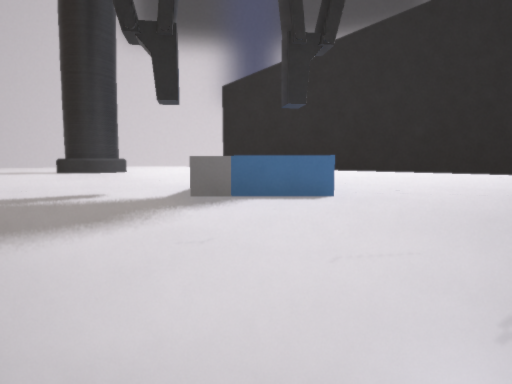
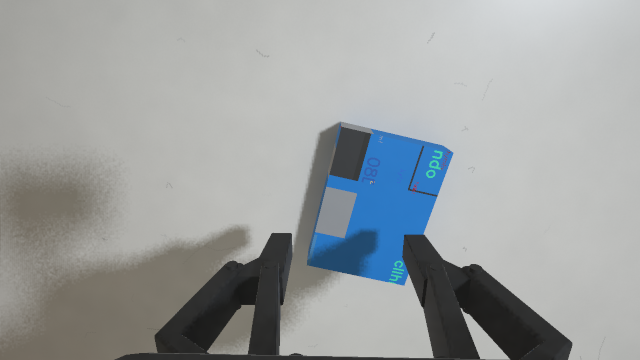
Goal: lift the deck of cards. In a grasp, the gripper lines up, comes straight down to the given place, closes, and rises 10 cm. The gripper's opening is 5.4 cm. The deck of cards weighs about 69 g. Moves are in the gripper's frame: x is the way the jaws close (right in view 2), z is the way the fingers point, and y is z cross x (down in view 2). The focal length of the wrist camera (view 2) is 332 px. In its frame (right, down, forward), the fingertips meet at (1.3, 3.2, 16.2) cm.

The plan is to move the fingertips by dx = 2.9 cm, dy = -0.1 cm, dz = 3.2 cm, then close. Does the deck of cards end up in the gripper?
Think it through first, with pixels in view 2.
Open fingertips: (348, 216) and (442, 217)
Their height above the table: 1.1 cm
Way in: a finger hits the deck of cards at (347, 230).
Answer: No
